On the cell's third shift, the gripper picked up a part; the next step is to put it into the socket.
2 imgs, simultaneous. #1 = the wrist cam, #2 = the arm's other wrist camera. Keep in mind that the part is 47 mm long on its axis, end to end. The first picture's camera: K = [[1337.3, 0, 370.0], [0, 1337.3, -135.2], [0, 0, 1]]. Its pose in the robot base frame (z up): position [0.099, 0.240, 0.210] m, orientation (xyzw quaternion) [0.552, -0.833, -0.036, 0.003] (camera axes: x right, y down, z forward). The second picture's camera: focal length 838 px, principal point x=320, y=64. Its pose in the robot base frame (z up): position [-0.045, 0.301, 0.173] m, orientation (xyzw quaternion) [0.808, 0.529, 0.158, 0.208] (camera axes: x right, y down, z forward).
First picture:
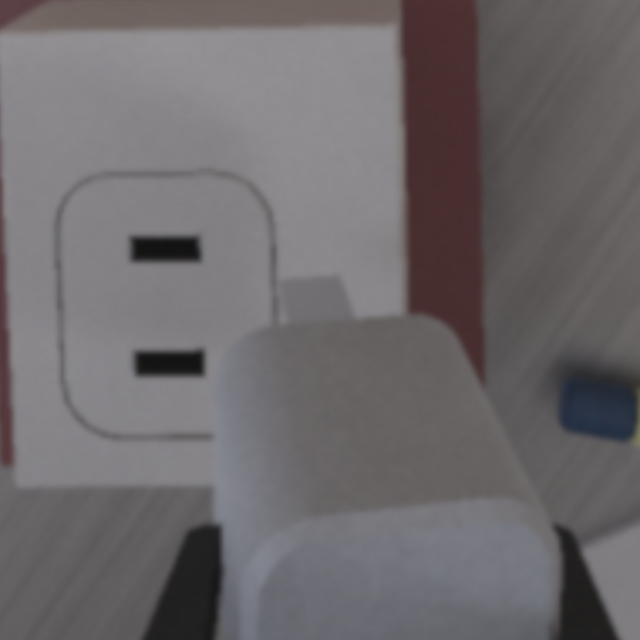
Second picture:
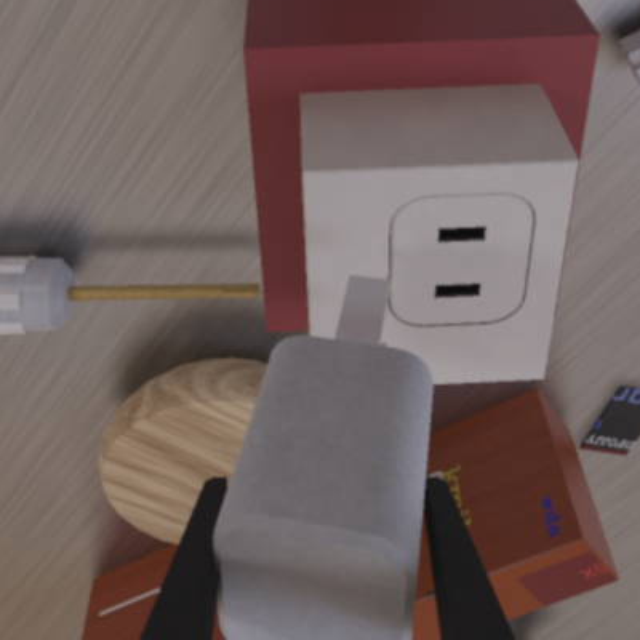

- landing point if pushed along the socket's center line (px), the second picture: x=363, y=267
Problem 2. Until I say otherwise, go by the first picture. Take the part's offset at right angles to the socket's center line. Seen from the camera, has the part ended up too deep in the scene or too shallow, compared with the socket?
Too shallow
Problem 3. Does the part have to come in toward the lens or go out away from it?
out
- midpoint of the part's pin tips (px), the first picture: x=308, y=342
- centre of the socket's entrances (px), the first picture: x=167, y=306
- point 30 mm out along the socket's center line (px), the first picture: x=102, y=442
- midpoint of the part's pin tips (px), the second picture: x=368, y=311
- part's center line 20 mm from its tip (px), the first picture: x=340, y=455
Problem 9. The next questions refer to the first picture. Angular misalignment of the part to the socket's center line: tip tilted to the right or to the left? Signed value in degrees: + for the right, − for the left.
-13
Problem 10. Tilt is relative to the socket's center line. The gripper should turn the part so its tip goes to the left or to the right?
So the tip goes to the right.
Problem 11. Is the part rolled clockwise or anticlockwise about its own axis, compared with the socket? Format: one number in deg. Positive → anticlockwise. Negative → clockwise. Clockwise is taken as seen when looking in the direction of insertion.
-2
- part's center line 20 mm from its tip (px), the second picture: x=349, y=411
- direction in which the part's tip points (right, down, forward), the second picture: [0.18, -0.42, 0.89]
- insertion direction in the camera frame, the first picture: [0.03, -0.06, 1.00]
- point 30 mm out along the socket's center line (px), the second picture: x=498, y=417
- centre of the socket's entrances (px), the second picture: x=459, y=263
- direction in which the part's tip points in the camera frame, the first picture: [-0.18, -0.14, 0.97]
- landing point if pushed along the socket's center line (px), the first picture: x=315, y=304
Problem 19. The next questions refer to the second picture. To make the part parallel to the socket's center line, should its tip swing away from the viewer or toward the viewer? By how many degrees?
toward, 7°
